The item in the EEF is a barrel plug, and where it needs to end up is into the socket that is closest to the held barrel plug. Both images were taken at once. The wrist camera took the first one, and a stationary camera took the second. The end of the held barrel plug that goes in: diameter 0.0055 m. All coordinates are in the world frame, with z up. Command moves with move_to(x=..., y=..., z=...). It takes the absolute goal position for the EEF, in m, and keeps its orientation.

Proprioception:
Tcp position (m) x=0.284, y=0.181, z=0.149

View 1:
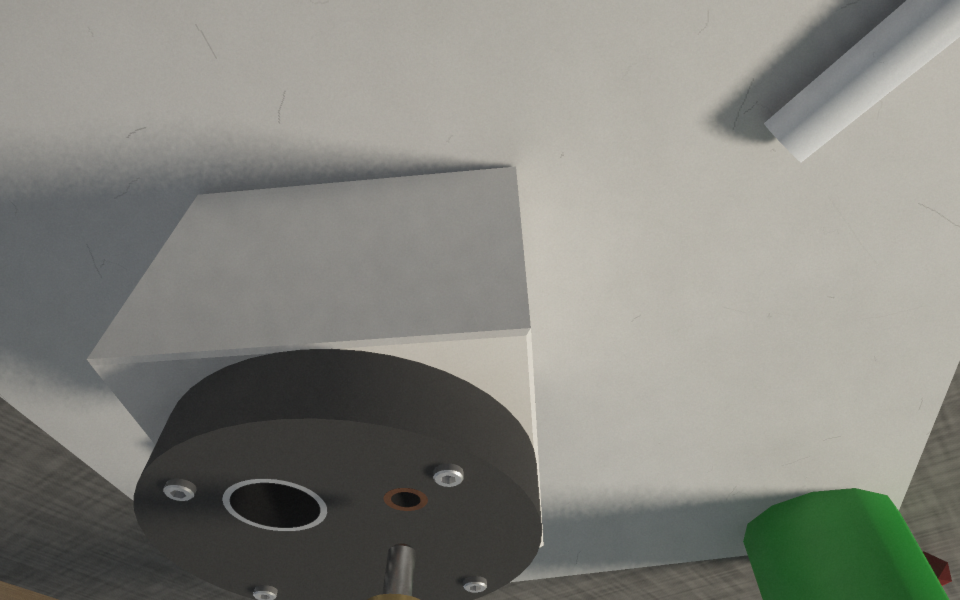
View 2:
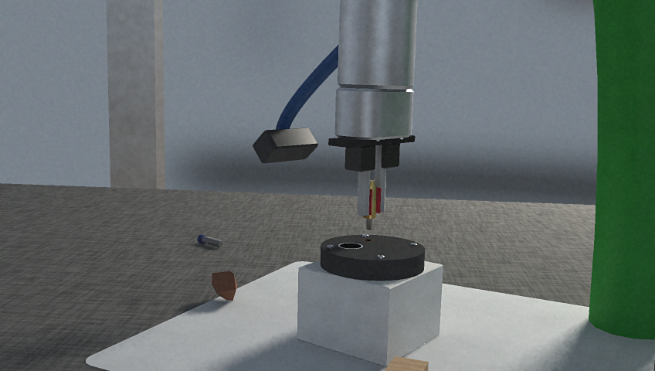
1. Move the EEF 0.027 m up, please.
move_to(x=0.284, y=0.181, z=0.176)
